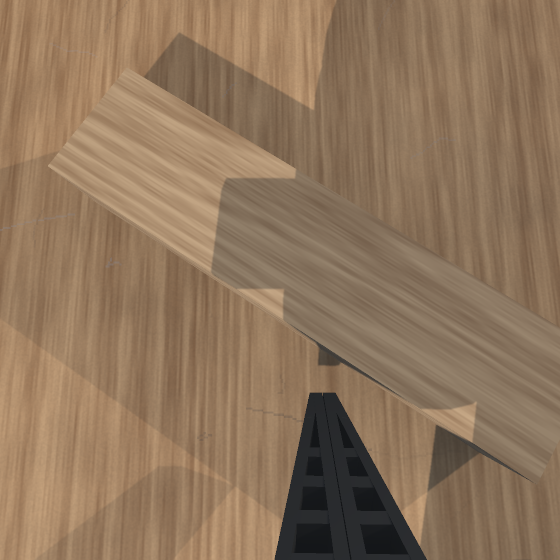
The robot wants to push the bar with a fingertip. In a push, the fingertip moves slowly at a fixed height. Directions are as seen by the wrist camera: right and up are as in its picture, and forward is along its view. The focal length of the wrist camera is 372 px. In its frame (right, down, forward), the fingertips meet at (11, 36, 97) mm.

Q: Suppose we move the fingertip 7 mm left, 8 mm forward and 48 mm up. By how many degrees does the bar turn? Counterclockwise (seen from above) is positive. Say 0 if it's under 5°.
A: 0
